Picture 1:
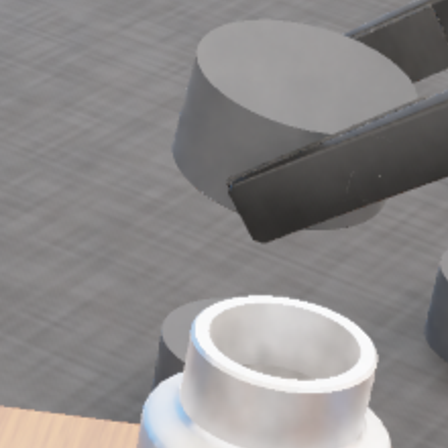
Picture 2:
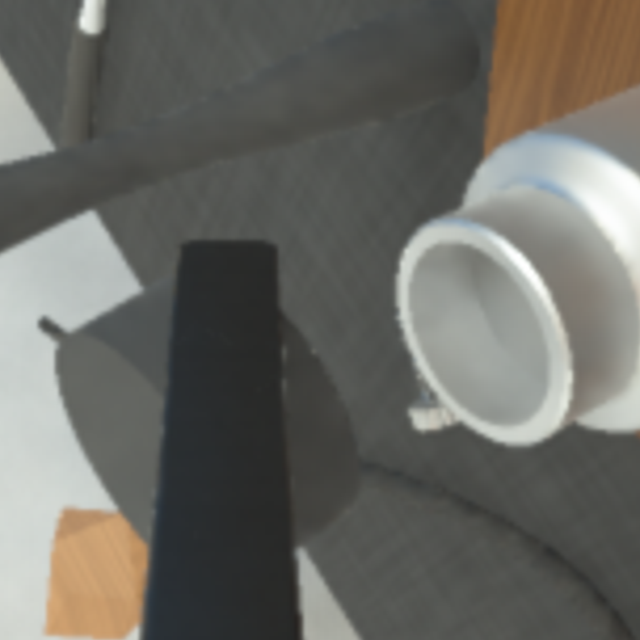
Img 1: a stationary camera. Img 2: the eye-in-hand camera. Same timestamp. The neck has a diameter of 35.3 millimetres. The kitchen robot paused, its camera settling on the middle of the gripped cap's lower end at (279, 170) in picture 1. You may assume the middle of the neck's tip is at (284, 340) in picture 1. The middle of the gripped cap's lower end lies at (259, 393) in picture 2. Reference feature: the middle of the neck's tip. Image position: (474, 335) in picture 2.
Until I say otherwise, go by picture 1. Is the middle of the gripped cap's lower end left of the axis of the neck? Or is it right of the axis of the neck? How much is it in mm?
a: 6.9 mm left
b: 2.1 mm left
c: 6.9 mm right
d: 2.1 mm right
a

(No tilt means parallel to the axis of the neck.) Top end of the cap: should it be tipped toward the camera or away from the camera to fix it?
away

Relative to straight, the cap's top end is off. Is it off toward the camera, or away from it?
toward

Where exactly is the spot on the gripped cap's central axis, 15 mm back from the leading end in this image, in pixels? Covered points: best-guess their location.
(300, 97)

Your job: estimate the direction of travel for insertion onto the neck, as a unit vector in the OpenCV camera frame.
[-0.10, 0.83, 0.54]

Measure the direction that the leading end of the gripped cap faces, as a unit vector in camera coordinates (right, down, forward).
[-0.17, 0.77, 0.61]

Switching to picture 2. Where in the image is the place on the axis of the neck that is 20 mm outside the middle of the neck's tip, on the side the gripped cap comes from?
(368, 390)

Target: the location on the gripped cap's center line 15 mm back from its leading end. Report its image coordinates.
(171, 451)

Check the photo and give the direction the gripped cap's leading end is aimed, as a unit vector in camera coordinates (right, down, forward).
[0.76, -0.49, 0.42]

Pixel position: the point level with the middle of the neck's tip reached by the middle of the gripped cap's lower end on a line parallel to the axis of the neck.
(443, 304)

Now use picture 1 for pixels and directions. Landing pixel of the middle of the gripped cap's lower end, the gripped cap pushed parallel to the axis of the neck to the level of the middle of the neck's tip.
(248, 331)

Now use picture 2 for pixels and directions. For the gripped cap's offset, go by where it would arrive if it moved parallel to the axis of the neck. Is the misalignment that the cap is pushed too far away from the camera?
Yes

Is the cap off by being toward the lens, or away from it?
Away from the lens, 3.3 mm.
